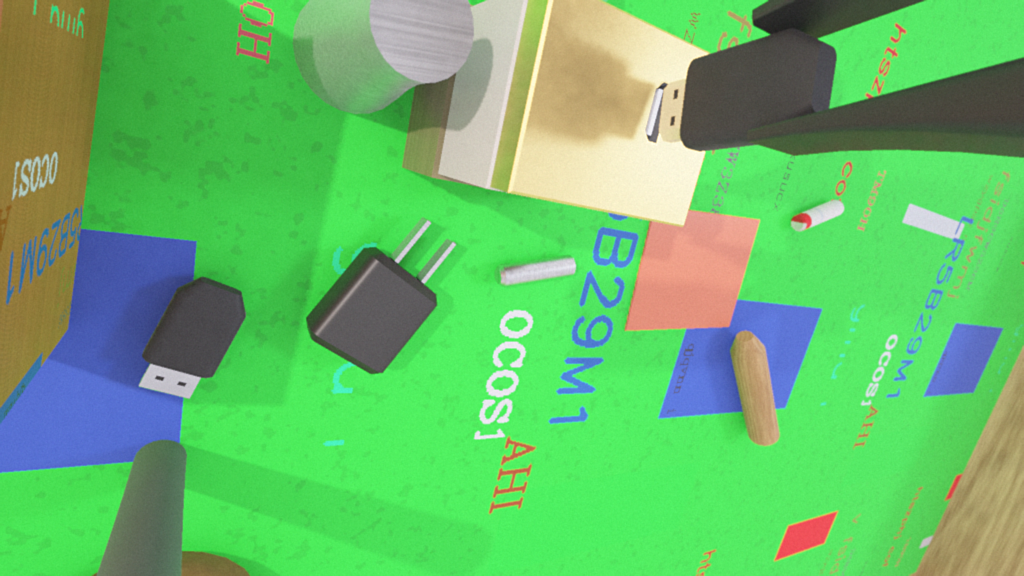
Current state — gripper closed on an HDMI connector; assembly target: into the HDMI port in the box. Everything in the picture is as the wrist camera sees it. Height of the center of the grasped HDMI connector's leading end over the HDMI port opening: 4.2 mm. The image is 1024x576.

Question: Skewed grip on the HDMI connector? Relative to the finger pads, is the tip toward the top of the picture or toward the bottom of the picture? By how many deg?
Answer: 6° up
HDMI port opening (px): (657, 112)
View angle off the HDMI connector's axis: 48°
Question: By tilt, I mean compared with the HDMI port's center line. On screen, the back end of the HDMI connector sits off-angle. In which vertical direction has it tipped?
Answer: Up
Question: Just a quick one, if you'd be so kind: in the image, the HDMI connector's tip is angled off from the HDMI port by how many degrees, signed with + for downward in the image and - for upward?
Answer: +9°
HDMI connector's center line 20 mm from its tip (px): (739, 97)
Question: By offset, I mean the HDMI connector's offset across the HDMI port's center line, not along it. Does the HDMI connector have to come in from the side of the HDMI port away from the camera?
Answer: No
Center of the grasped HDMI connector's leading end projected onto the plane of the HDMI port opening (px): (654, 112)
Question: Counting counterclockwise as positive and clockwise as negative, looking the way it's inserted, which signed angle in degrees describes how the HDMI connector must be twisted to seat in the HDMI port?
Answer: -3°
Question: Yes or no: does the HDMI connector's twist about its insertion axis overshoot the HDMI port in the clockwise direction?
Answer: No
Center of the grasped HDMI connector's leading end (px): (666, 112)
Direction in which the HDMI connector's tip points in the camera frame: [-0.51, -0.14, 0.85]
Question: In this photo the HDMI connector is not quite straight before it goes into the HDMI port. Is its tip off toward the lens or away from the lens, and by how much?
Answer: Toward the lens, 2°
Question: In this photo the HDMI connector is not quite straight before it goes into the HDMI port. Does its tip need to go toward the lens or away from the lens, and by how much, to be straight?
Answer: Away from the lens, 2°
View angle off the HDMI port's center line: 44°
